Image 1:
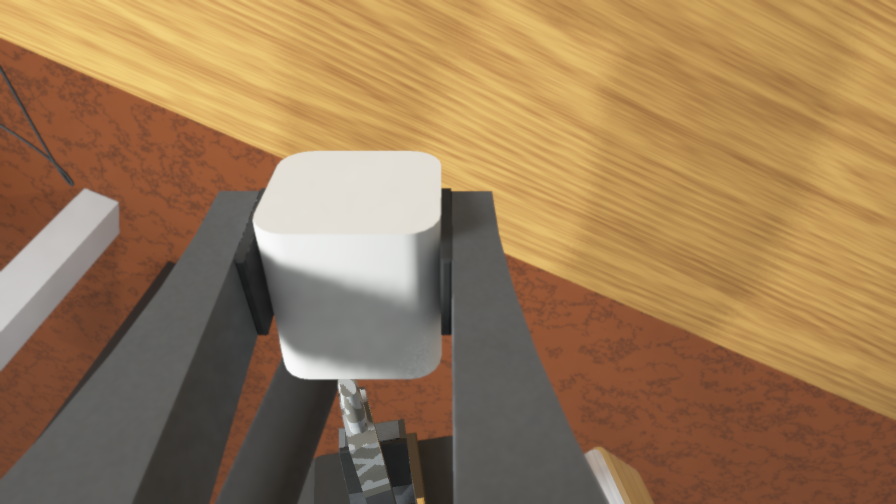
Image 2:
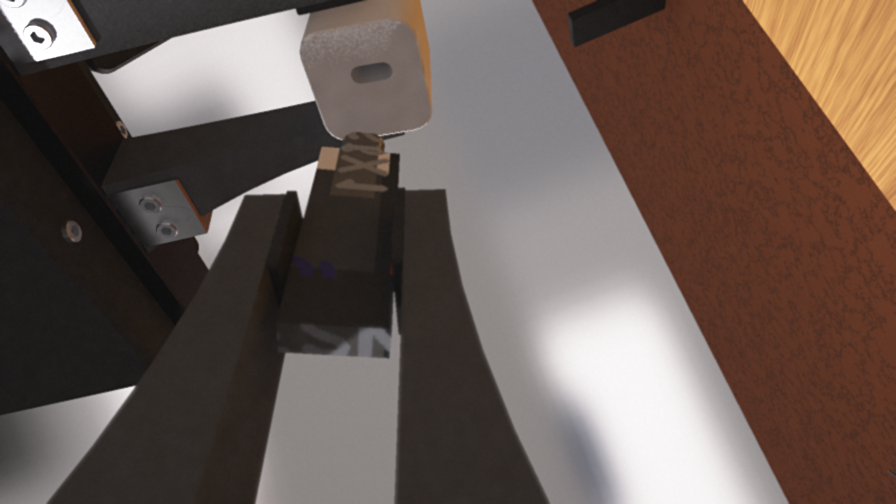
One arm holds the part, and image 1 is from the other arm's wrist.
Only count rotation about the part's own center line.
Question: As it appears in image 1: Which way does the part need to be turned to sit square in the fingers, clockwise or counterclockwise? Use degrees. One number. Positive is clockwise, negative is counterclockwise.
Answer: 8
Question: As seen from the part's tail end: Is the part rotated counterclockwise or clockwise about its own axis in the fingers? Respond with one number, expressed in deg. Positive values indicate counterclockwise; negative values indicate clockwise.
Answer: -8
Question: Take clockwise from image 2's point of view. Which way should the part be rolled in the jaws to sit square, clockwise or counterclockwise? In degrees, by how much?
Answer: 8° counterclockwise
